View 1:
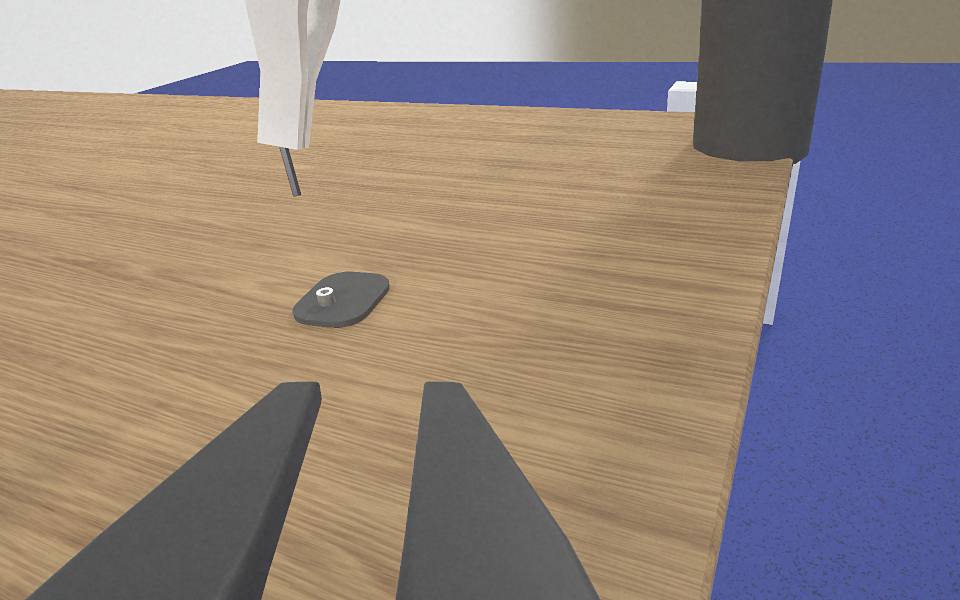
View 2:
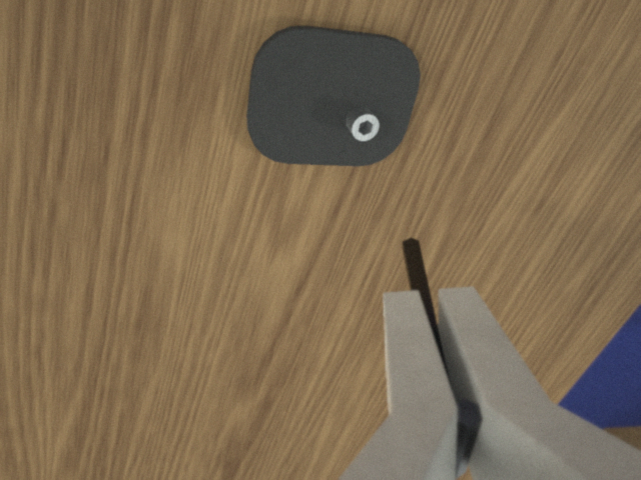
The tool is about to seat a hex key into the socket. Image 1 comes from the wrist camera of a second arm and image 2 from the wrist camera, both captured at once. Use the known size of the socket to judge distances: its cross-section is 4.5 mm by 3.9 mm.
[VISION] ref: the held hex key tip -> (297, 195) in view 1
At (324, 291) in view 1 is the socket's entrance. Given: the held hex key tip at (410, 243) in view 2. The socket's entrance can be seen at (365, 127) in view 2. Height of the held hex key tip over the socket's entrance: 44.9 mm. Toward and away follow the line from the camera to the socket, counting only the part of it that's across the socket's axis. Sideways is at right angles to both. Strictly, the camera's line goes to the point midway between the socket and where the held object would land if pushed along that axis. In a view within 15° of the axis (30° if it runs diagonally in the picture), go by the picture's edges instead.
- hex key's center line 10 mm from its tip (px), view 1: (290, 172)
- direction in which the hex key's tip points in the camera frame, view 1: [0.20, 0.94, 0.26]
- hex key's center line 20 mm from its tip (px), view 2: (426, 323)
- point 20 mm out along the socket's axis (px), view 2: (392, 162)
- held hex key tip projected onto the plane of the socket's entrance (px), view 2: (345, 146)
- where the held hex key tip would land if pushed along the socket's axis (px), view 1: (318, 286)

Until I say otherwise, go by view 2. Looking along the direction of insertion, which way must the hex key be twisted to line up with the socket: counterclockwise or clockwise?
clockwise

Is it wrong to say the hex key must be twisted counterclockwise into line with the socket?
Yes

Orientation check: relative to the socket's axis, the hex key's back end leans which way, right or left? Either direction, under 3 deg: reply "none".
left

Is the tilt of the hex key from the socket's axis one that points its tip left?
no

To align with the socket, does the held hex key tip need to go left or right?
right

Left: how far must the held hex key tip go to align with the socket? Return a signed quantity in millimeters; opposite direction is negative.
-7.2

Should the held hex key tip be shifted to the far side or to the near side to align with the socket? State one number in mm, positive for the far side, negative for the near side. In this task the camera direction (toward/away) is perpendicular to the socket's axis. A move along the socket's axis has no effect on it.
-1.0

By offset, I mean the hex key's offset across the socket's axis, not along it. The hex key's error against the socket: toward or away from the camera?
Away

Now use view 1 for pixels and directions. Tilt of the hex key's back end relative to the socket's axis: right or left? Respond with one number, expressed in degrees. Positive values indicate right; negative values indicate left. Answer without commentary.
-3
